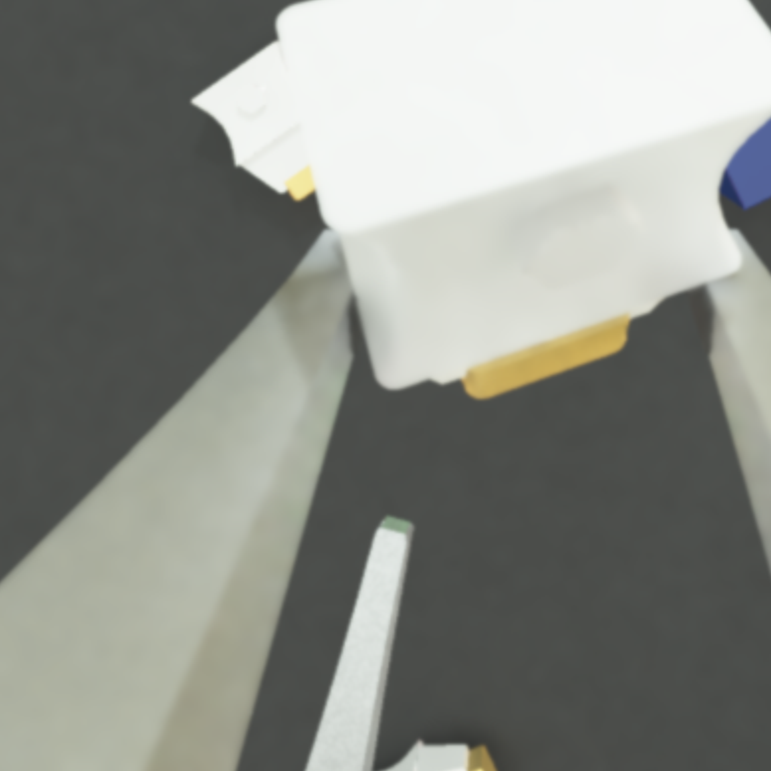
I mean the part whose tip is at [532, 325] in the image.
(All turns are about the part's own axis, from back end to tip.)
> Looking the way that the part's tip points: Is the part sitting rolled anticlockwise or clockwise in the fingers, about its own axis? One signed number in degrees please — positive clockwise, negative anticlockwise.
-20
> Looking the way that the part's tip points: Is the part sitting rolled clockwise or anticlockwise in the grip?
anticlockwise
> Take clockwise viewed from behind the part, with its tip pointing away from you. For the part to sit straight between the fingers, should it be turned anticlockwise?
no
